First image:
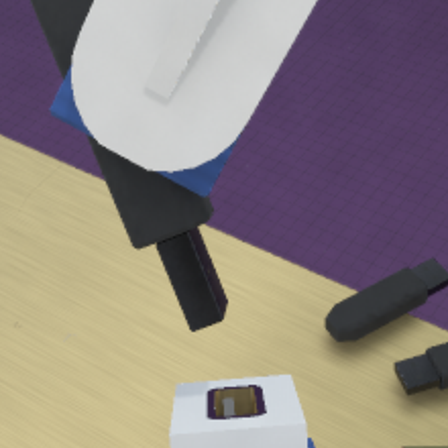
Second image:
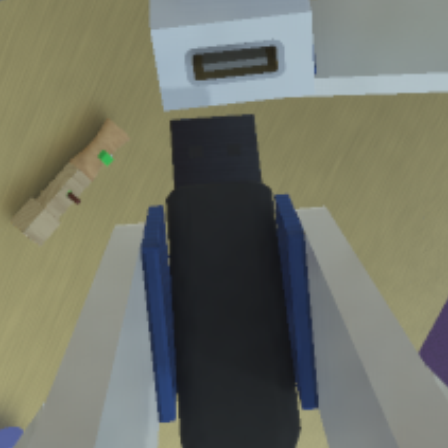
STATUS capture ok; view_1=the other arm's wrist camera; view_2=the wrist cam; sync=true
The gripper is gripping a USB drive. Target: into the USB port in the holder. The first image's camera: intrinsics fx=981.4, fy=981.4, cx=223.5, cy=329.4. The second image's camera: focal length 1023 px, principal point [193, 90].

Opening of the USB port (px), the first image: [235, 401]
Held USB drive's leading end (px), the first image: [210, 317]
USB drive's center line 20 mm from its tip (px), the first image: [151, 172]
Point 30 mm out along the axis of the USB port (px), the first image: [215, 164]
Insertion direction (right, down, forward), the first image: [0.08, 0.98, 0.20]
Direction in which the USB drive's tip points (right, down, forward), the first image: [0.37, 0.91, 0.18]
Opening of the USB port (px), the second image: [235, 63]
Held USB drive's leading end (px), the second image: [212, 123]
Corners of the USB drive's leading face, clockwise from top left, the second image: [169, 118], [254, 112], [253, 128], [170, 134]
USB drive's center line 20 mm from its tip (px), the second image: [223, 252]
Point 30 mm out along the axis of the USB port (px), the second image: [254, 211]
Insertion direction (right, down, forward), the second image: [-0.05, -0.65, 0.76]
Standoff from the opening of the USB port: 10.3 mm
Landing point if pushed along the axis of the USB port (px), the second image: [207, 77]
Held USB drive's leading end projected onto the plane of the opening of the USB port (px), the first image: [217, 394]

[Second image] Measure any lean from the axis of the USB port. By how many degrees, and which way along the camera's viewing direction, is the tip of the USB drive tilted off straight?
17° toward the camera

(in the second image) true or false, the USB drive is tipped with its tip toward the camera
true

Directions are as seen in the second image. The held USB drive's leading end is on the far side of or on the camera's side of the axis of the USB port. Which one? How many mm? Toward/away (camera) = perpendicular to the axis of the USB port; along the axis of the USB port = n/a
2.3 mm to the far side

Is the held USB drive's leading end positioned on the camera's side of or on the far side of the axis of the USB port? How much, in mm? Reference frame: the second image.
2.3 mm to the far side

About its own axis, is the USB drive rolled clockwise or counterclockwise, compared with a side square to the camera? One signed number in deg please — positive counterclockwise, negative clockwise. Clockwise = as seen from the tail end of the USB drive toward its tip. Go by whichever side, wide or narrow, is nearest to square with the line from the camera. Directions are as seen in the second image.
-2

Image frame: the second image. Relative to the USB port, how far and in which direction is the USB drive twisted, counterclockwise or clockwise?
It's twisted 4° clockwise.

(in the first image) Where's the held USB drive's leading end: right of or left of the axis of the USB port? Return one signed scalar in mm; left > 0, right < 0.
2.2

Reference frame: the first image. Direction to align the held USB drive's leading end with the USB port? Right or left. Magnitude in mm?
2.2 mm right
